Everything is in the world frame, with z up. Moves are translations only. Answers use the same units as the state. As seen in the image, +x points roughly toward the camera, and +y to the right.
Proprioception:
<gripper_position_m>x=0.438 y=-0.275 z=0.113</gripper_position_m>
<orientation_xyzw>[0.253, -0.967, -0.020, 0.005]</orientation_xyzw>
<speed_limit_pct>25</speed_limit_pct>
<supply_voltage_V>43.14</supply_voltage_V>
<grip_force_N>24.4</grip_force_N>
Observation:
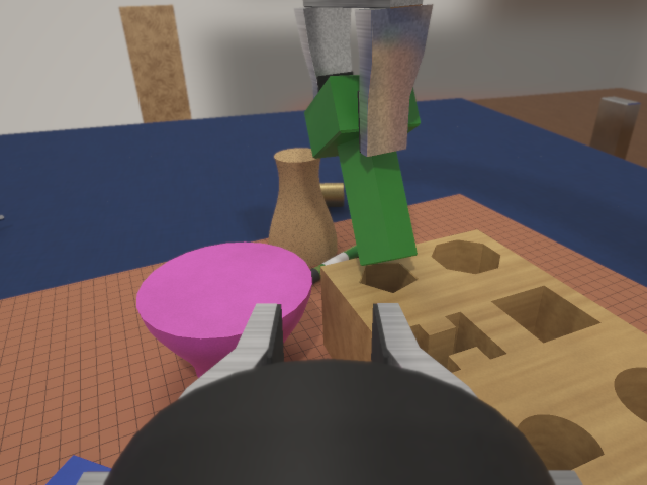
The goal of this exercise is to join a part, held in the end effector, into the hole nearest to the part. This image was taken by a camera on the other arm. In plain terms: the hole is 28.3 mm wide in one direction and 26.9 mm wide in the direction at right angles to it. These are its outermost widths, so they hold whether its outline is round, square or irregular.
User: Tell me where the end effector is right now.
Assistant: x=0.438 y=-0.275 z=0.113
